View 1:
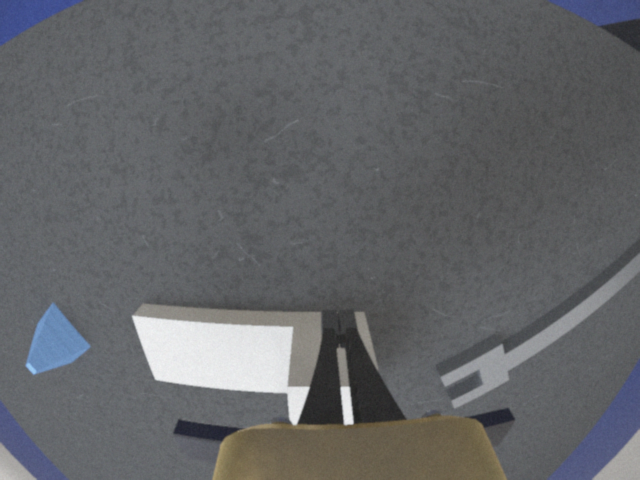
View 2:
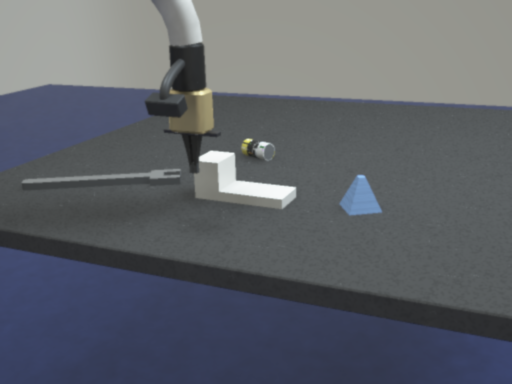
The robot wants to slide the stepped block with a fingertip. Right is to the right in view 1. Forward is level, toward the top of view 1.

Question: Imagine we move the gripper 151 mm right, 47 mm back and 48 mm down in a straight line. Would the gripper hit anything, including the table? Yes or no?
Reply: No
